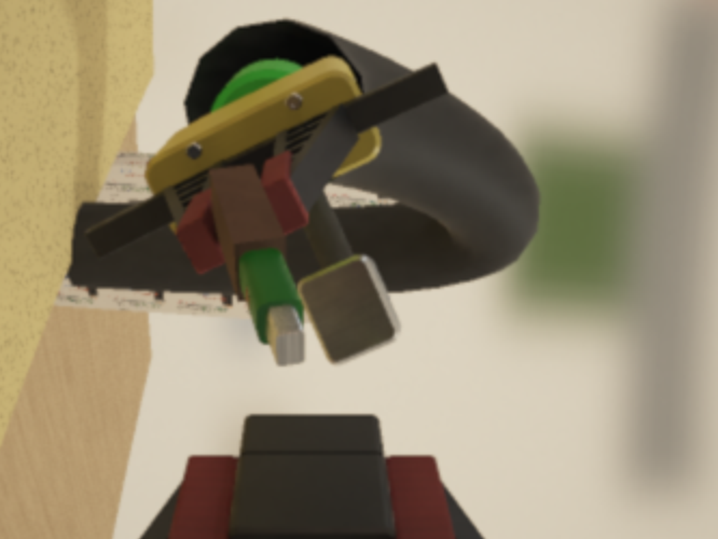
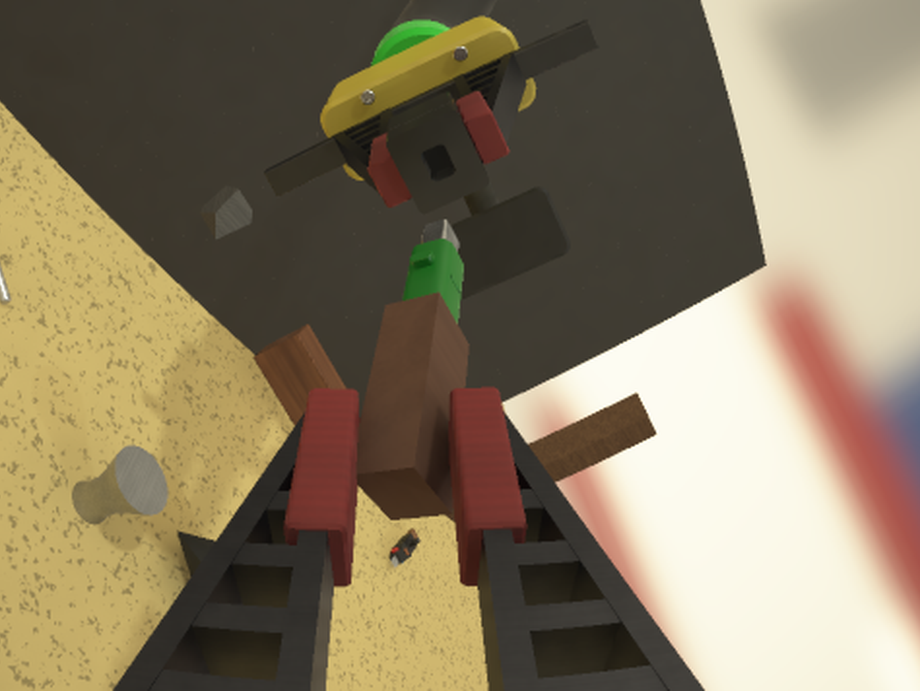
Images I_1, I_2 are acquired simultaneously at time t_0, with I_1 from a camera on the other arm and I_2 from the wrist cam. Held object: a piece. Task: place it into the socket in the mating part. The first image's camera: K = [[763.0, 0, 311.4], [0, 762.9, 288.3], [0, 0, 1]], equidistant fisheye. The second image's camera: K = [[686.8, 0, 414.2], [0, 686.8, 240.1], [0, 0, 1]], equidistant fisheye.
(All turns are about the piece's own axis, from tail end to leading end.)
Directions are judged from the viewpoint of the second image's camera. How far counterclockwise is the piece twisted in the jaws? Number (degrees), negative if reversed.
25
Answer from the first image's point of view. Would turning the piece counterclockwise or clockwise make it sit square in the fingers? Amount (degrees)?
counterclockwise, 25°
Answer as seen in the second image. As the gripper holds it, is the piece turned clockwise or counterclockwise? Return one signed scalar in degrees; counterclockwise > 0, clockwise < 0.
25
